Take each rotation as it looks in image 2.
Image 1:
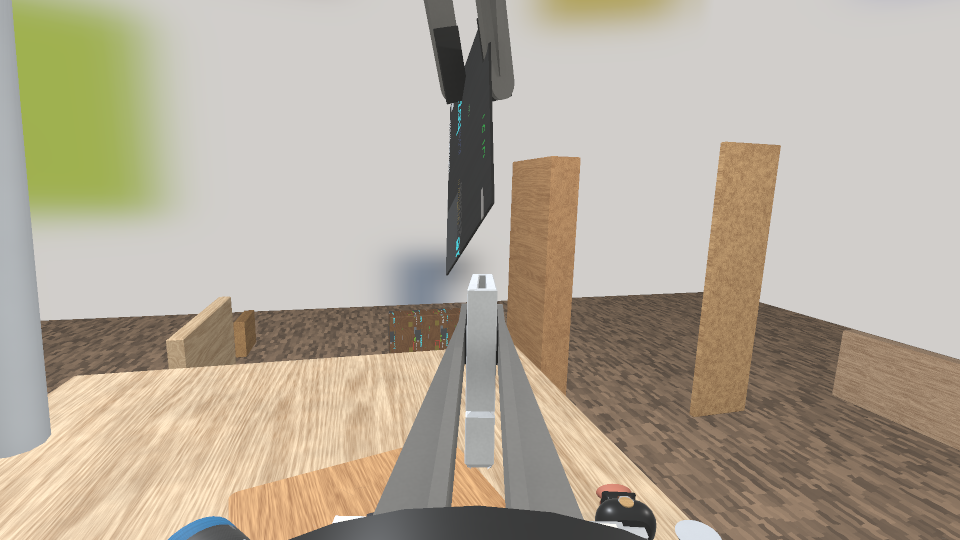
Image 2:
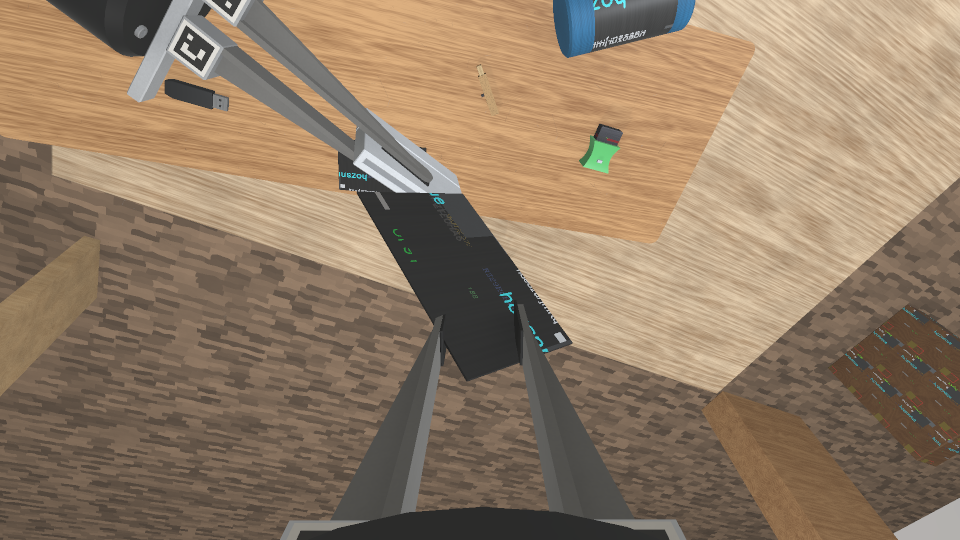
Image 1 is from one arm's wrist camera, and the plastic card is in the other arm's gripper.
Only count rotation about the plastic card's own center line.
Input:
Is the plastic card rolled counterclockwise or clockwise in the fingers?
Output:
Clockwise

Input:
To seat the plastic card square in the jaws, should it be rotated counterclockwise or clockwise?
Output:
Counterclockwise

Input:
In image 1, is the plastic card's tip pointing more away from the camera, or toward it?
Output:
Toward
